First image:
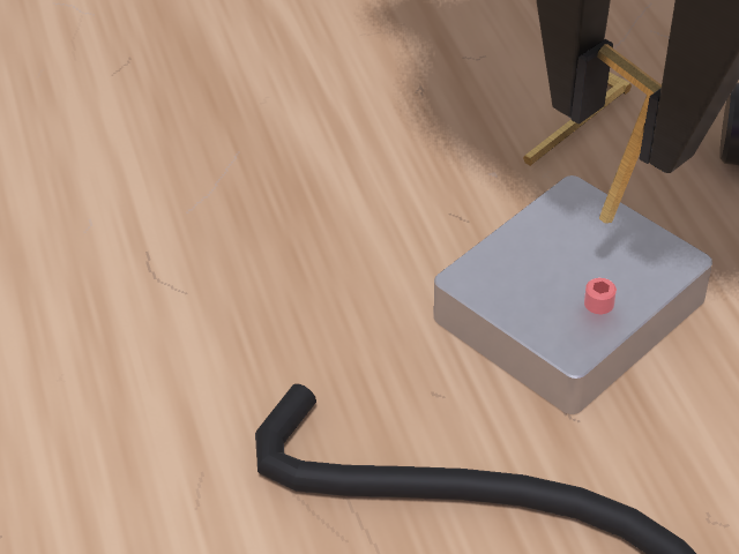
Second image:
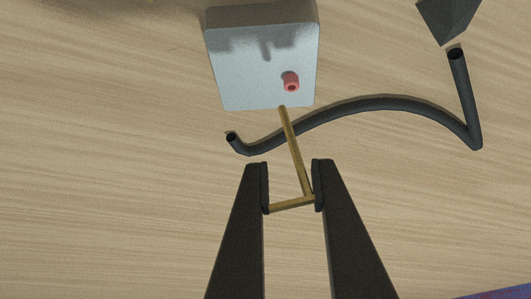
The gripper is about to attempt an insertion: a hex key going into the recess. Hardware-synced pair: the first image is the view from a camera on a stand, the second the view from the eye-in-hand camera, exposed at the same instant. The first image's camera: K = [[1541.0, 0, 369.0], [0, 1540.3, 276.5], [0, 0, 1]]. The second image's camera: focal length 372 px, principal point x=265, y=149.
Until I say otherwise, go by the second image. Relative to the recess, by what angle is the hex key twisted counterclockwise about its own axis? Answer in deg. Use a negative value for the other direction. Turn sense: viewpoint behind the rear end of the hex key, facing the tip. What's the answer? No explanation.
0.0
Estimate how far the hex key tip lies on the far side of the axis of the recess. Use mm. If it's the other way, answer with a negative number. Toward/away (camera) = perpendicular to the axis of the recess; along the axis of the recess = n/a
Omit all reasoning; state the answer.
-5.2
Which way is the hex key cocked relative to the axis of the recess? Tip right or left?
Left
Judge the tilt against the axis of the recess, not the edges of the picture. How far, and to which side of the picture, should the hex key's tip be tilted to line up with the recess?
10.9° to the right
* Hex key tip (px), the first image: x=605, y=218
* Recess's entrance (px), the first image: x=601, y=287
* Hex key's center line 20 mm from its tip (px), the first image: x=632, y=151
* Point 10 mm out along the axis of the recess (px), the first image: x=605, y=252
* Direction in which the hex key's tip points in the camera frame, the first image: [-0.12, 0.59, 0.80]
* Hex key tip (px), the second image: x=281, y=106
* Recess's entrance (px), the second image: x=291, y=87
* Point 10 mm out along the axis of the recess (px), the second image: x=293, y=108
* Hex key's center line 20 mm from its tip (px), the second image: x=296, y=154
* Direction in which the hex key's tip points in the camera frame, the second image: [-0.21, -0.83, 0.52]
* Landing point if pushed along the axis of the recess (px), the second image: x=279, y=79
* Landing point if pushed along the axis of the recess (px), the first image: x=600, y=263
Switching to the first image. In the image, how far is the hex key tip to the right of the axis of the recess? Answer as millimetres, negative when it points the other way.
-0.8
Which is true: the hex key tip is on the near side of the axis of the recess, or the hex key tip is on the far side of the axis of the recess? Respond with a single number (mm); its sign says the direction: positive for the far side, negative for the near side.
6.7
